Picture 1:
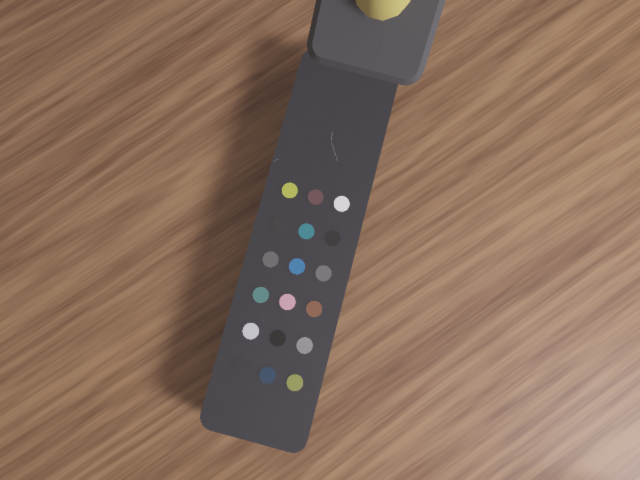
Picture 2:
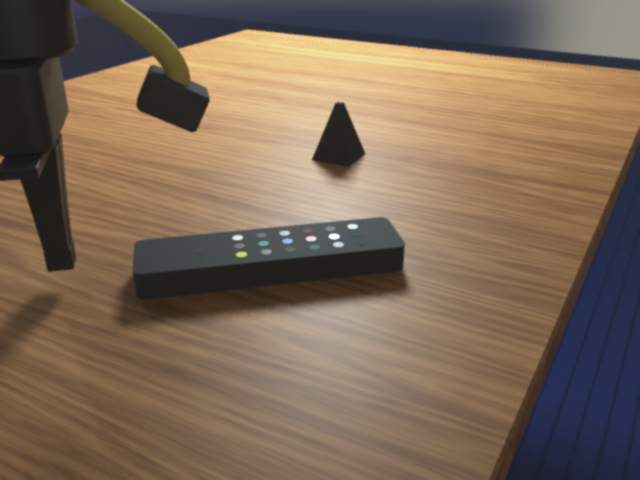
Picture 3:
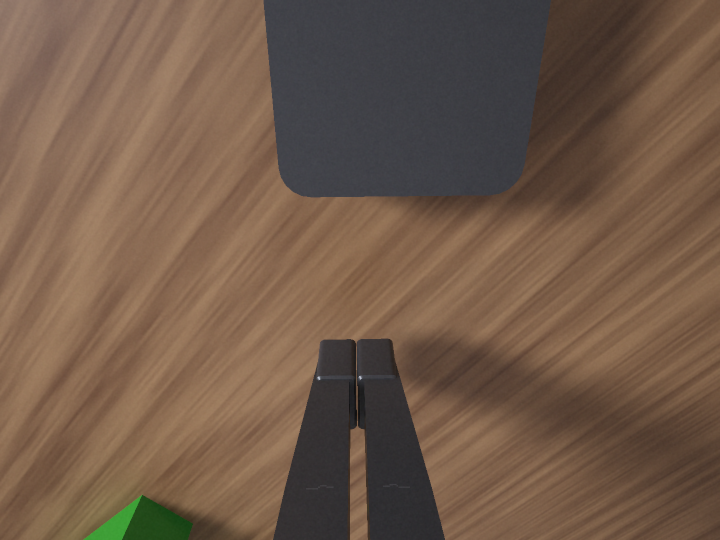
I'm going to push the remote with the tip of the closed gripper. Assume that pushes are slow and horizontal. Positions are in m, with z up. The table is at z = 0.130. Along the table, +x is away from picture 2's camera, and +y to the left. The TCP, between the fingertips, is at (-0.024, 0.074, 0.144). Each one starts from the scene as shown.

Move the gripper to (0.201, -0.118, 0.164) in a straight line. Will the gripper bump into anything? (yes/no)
yes

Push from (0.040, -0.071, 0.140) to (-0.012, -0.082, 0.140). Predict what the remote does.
It slides, and turns clockwise by about 25° (seen from above).

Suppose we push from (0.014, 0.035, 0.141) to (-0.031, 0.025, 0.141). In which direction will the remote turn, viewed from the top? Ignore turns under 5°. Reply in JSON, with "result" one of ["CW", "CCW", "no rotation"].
{"result": "CCW"}

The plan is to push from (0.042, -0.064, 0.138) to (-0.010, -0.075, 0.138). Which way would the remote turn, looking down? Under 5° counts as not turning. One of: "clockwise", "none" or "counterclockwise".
clockwise

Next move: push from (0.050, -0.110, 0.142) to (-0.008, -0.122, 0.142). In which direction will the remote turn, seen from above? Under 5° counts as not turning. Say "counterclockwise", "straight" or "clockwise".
clockwise

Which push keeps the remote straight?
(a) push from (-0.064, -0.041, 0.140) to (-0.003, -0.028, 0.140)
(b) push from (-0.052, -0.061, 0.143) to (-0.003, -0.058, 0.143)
(b)

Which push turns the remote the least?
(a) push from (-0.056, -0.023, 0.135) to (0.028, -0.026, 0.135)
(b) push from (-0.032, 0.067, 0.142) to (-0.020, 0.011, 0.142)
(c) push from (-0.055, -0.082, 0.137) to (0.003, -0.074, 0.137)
(b)

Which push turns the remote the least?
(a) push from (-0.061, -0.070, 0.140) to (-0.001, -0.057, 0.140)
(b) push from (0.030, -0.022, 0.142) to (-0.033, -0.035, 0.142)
(a)

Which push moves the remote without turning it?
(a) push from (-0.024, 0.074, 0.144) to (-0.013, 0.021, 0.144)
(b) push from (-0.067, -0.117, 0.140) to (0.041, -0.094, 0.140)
(a)
